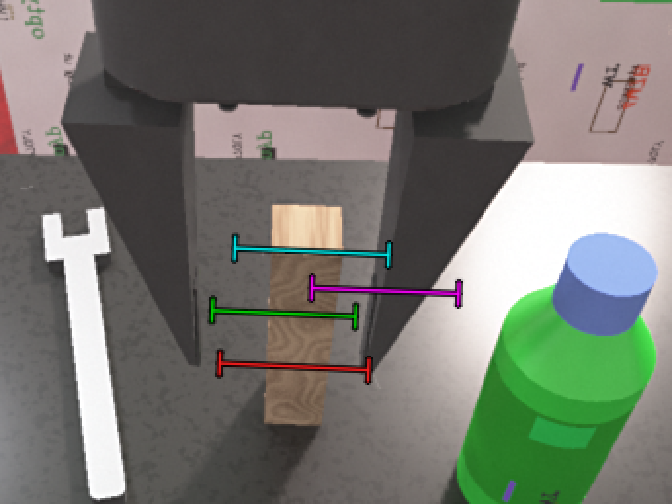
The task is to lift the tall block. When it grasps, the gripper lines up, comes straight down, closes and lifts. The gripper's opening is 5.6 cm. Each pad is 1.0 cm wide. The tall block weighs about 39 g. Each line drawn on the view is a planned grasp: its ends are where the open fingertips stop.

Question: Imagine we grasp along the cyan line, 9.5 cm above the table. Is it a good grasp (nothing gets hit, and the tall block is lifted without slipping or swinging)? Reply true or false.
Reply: true
